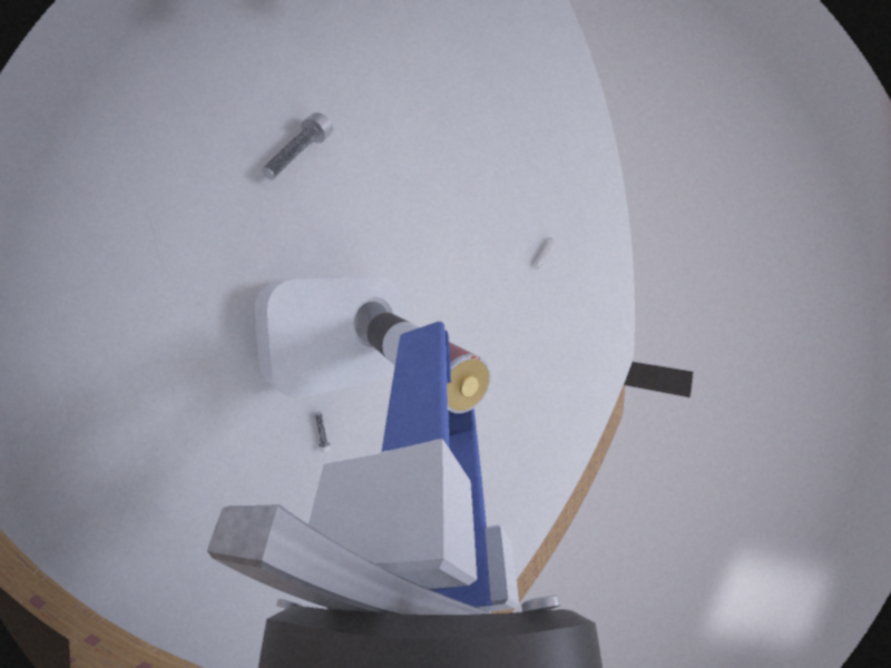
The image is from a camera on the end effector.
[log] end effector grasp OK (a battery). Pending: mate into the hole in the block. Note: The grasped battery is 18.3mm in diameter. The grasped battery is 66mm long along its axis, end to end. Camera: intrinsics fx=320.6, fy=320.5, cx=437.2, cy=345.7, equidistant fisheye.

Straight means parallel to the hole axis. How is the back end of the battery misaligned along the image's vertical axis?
Tilted down
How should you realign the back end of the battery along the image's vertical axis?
Tilt it up
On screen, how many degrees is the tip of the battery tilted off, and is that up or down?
10°, up
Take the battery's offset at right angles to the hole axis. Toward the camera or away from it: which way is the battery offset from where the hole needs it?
Away
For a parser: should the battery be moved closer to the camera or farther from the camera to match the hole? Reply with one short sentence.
It should be moved closer to the camera.
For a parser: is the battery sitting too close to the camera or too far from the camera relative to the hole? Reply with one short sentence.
It is too far from the camera.
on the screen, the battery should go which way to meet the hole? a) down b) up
b
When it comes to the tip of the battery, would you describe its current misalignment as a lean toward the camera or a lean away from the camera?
Away
